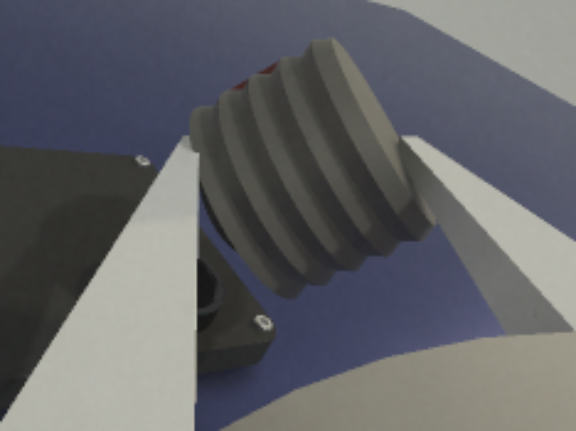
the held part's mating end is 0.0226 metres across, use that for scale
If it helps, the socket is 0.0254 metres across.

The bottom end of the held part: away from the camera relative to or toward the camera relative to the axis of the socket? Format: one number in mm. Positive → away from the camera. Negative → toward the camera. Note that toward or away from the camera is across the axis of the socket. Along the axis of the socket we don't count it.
-7.4

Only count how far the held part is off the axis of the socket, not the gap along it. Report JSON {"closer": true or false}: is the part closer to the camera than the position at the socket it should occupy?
{"closer": true}

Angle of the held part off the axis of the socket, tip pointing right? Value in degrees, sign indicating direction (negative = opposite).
-33

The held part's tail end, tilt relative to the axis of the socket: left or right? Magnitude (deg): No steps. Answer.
Right, 33°

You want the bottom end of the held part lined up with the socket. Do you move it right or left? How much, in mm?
Left, 4.7 mm
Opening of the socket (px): [173, 273]
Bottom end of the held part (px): [224, 212]
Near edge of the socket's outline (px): [159, 298]
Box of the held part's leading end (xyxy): [199, 172, 248, 252]
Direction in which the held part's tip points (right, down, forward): [-0.82, 0.46, 0.33]
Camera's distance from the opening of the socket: 18.4 cm

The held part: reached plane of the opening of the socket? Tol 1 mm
No
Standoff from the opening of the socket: 27.2 mm
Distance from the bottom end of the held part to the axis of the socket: 8.8 mm
